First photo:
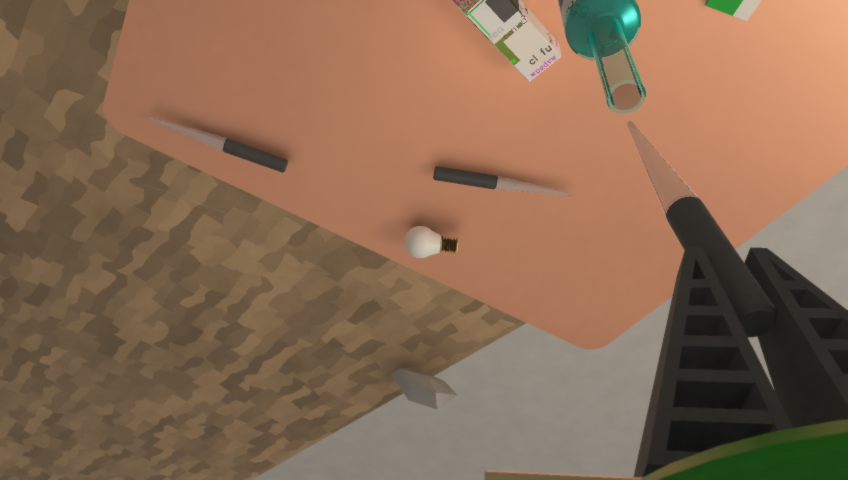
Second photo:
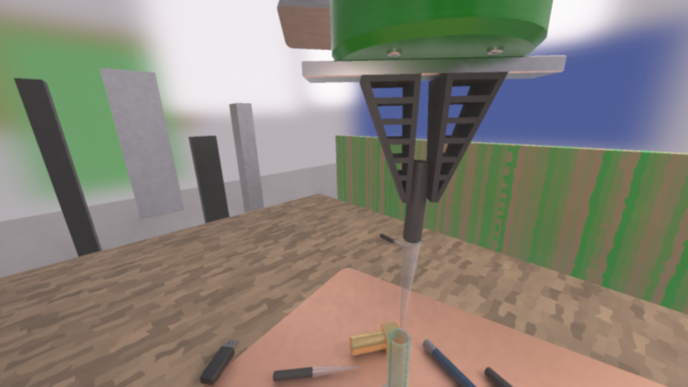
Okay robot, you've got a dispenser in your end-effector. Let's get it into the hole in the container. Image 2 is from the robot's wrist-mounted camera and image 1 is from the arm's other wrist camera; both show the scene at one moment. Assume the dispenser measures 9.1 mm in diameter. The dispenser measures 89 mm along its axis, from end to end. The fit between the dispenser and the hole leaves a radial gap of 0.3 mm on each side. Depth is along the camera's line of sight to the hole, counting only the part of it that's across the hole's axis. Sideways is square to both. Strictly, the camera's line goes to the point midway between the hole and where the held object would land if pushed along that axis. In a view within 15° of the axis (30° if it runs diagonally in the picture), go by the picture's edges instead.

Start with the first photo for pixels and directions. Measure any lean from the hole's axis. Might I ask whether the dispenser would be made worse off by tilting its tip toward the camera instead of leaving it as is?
No

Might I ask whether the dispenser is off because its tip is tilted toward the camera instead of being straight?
No

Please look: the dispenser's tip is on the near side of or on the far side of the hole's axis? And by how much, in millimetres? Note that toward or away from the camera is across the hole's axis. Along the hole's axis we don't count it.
far side, 3.2 mm

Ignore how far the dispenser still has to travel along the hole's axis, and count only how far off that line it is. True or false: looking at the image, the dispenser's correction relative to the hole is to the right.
True

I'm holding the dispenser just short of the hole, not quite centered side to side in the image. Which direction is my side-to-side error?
Leftward.

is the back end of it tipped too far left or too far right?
right

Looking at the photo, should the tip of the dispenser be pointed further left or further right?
It should be pointed further right.

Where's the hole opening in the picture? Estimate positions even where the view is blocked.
[626, 97]

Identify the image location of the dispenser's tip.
[629, 123]

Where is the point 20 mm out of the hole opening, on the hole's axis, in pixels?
[637, 130]

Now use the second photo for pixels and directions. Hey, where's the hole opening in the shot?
[399, 336]

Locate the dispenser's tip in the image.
[401, 326]

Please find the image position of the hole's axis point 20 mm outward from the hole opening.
[400, 307]

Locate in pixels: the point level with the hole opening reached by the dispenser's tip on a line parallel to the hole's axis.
[400, 342]

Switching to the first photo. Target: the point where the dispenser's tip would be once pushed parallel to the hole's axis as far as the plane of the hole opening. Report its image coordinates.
[624, 106]
